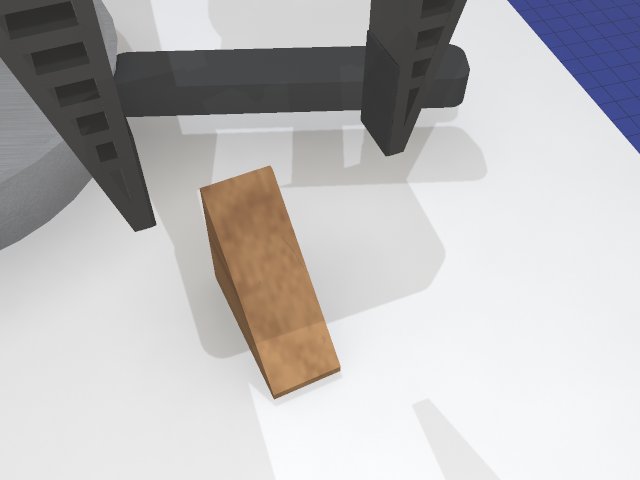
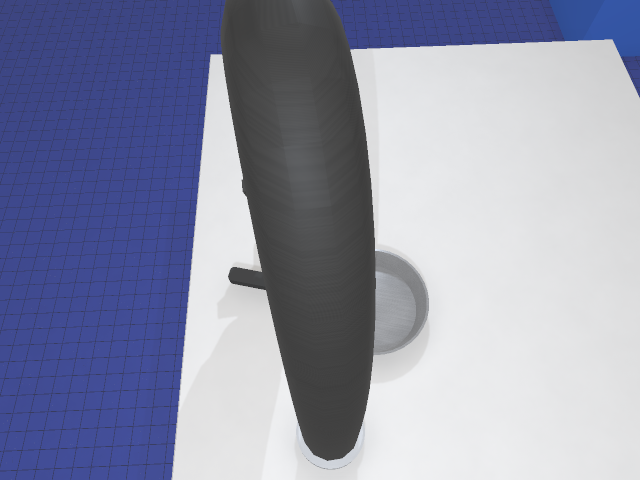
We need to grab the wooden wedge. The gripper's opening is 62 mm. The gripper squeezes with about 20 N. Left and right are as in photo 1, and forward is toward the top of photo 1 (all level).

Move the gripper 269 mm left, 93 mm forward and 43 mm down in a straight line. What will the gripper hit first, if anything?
The pan
